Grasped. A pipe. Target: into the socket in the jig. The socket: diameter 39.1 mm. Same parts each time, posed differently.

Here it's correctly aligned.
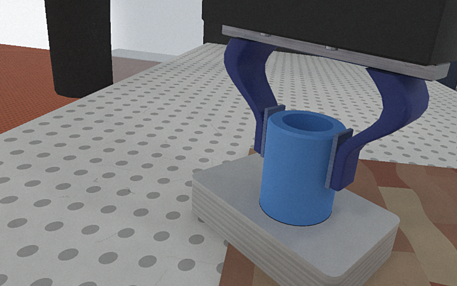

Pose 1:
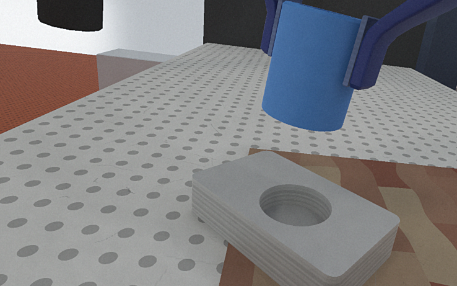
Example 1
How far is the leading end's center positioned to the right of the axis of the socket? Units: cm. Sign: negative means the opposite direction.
-0.30
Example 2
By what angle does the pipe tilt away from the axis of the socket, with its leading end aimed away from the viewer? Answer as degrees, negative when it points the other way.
1
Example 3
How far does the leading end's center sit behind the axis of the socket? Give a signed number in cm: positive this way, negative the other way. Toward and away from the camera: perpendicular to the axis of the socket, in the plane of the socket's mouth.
-0.49
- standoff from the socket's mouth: 5.17 cm

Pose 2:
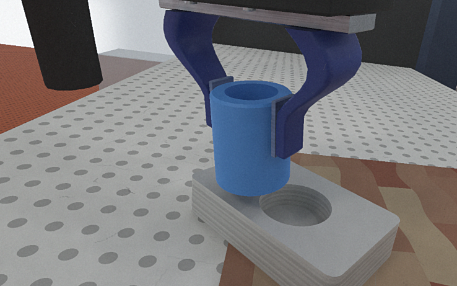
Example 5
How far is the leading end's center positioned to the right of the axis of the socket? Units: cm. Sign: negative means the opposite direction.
-2.43
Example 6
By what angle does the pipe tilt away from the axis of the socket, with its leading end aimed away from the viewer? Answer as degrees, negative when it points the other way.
4
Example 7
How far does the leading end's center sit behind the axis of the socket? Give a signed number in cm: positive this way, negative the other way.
0.39
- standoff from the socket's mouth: 1.23 cm
